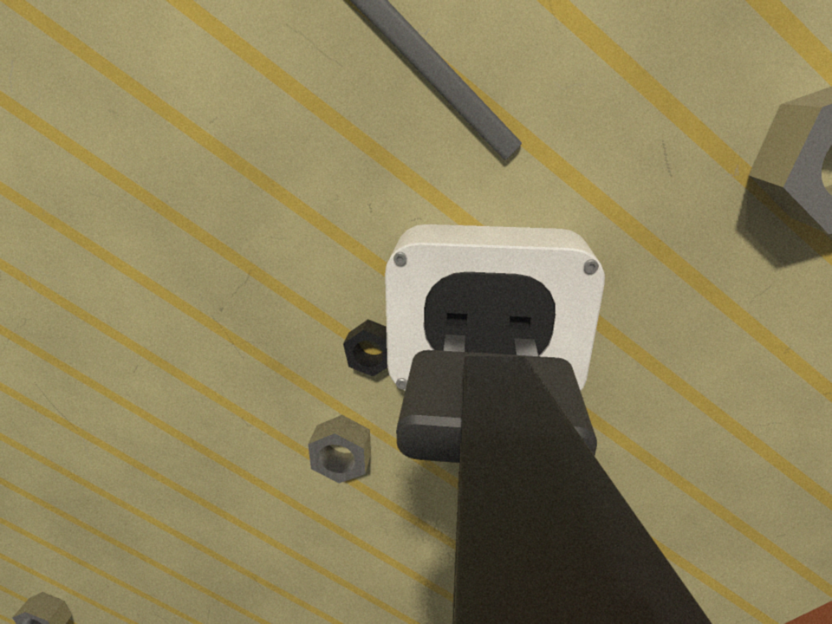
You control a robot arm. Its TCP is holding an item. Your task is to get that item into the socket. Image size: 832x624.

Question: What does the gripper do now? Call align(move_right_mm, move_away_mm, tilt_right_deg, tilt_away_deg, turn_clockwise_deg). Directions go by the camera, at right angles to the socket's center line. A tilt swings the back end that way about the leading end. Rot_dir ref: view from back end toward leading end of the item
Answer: align(0.0, 0.0, 0, 0, 0)
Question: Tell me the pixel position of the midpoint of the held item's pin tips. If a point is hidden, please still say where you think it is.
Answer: x=489, y=341
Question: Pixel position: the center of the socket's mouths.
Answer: x=488, y=321
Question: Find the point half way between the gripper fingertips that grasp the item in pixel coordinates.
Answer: x=491, y=390
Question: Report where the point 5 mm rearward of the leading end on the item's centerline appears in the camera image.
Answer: x=489, y=349
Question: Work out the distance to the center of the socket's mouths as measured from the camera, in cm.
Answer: 17.1 cm
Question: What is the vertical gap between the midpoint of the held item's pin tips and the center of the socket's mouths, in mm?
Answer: 14.7 mm
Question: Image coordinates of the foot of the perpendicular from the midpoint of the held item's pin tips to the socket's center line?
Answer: x=489, y=341
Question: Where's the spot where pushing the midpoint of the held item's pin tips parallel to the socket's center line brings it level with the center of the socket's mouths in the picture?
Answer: x=488, y=321
